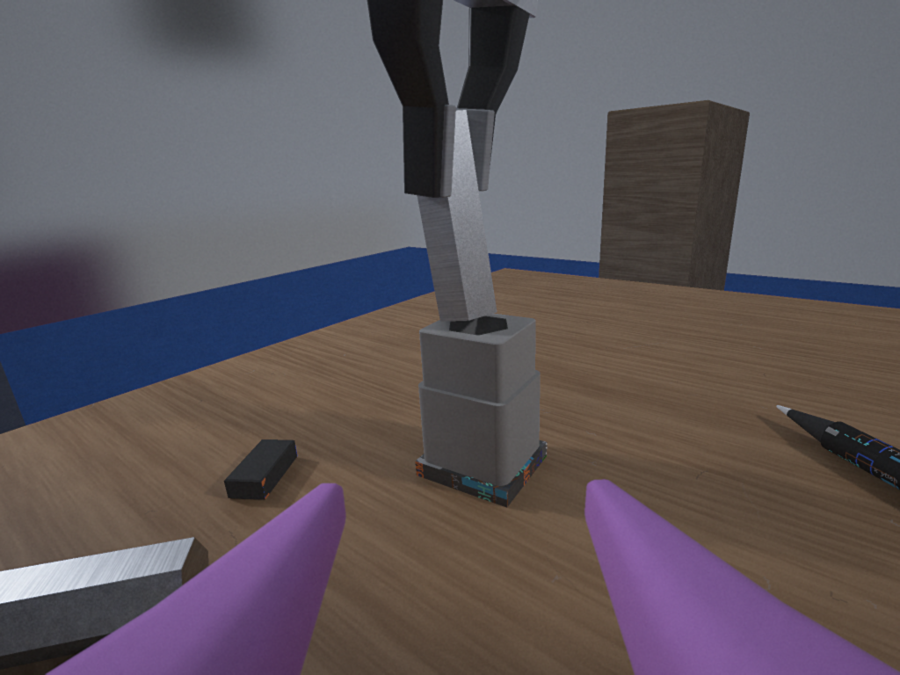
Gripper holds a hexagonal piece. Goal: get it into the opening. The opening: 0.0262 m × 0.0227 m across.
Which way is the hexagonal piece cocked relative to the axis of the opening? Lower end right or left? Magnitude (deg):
right, 7°

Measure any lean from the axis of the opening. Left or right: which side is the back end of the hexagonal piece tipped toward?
Left

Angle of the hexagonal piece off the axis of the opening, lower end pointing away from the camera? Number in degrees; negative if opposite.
-5

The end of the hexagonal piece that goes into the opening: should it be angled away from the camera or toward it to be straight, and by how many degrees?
Away from the camera, 5°

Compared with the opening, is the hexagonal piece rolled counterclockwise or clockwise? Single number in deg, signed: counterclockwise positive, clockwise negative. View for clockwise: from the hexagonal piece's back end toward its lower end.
2

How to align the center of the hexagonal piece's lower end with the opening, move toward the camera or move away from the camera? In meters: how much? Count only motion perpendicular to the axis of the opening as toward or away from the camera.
toward, 0.0027 m

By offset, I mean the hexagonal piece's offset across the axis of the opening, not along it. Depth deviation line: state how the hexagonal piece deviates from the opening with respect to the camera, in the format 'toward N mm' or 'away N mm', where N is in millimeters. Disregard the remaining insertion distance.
away 2.7 mm

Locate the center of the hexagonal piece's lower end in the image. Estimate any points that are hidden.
(468,313)

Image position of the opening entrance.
(478,324)

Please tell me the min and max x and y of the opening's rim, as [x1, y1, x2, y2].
[449, 315, 507, 334]

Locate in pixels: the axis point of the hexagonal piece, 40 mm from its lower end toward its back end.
(451,211)

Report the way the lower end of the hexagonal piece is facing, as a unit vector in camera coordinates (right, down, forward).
[0.17, 0.95, 0.25]

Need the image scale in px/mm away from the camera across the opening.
0.8

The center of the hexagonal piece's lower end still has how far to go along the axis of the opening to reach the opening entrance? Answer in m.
0.0039 m

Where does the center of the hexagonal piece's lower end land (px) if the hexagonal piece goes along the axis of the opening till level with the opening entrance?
(468,322)

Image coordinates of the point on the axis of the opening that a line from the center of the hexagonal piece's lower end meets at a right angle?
(478,315)
